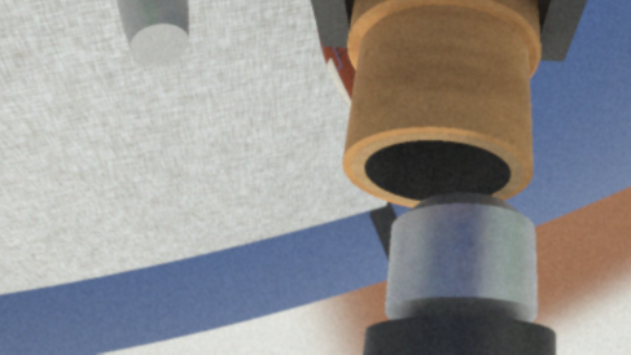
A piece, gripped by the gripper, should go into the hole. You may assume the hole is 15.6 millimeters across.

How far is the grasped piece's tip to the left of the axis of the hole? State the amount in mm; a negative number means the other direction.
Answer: -3.0
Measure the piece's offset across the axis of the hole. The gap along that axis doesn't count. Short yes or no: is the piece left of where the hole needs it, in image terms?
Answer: No
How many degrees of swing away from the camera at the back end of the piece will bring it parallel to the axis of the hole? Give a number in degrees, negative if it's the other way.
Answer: 2
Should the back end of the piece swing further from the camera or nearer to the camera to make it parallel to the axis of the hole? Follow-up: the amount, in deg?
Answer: Further, 2°
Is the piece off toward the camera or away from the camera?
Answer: away from the camera
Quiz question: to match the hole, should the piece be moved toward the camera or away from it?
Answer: Toward it
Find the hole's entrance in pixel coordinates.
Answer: (437, 174)
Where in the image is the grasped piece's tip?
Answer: (463, 213)
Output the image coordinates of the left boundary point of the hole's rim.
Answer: (364, 170)
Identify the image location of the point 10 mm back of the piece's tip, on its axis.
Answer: (461, 300)
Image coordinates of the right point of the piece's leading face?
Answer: (512, 214)
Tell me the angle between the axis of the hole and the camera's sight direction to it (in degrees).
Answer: 65°
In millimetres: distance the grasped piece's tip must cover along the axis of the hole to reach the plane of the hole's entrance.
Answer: 2.9 mm
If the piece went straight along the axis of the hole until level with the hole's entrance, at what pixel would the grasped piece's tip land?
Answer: (464, 189)
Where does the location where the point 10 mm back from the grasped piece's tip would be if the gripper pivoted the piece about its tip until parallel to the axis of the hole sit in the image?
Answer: (460, 301)
